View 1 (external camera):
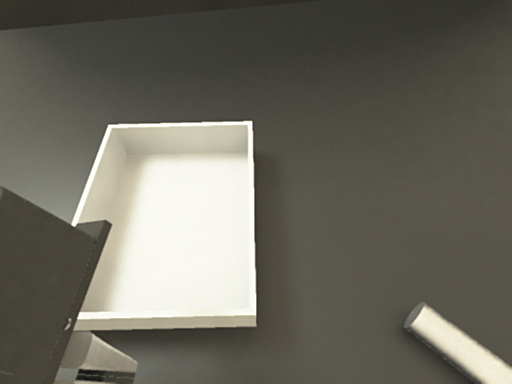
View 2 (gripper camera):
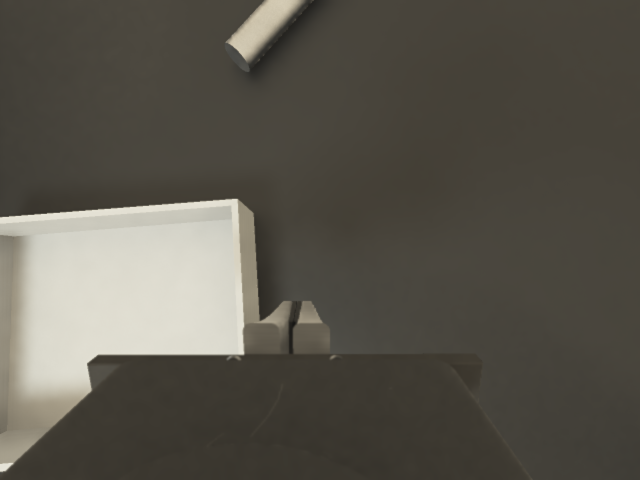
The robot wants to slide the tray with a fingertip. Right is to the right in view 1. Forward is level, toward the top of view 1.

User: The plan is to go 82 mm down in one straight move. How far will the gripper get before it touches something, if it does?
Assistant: About 70 mm
